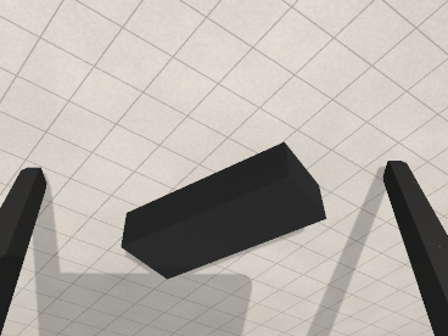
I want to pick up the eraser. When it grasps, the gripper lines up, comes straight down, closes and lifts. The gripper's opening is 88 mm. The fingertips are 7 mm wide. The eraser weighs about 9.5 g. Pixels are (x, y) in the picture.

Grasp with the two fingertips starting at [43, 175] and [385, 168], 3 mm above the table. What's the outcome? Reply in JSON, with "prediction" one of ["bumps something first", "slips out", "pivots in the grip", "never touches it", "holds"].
{"prediction": "slips out"}
